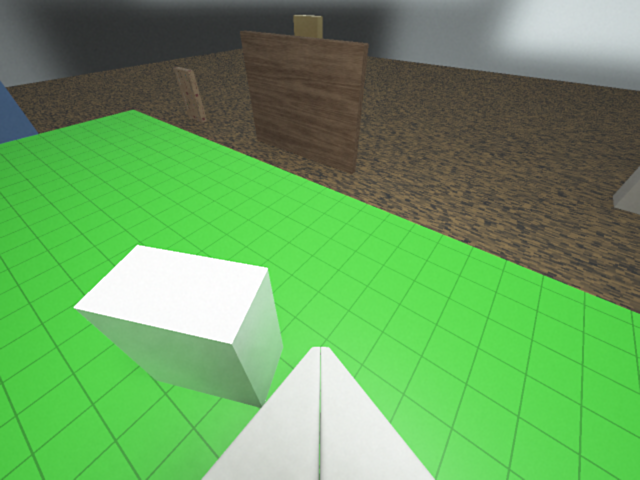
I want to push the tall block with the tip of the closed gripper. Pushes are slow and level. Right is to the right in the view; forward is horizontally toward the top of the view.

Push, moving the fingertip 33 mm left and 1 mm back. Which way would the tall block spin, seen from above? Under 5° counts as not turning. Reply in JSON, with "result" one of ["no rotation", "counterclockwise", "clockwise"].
{"result": "clockwise"}
